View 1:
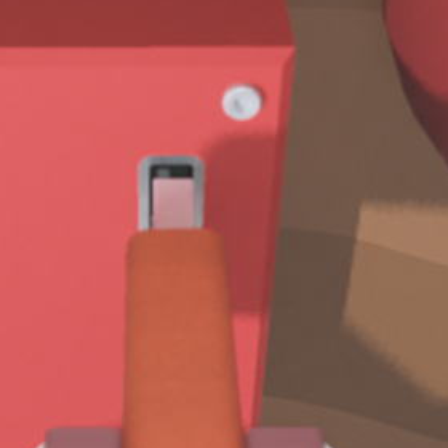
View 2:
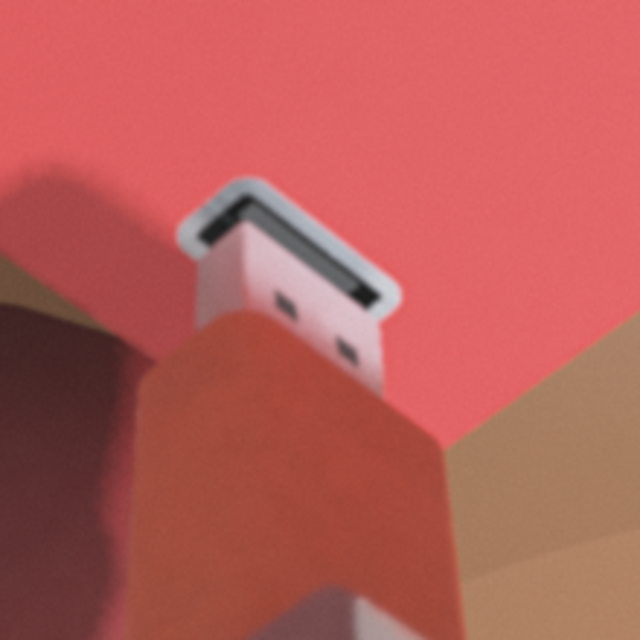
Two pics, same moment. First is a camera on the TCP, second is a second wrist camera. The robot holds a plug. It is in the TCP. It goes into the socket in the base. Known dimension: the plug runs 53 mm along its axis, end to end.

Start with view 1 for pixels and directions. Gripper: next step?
It's lined up and straight, so push it straight in.
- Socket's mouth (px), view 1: (170, 207)
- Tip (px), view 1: (172, 219)
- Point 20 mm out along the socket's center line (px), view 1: (174, 327)
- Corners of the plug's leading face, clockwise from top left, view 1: (153, 177), (193, 177), (191, 259), (153, 259)
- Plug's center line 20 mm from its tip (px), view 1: (176, 344)
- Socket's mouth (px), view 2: (290, 266)
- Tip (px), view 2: (288, 290)
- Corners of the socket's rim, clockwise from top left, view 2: (192, 235), (246, 189), (386, 296), (330, 338)
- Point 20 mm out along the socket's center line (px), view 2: (299, 486)
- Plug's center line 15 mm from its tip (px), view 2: (294, 454)
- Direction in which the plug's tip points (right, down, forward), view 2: [0.01, -0.63, 0.78]
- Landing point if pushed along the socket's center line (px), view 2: (288, 267)
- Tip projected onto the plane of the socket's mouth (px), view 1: (172, 207)
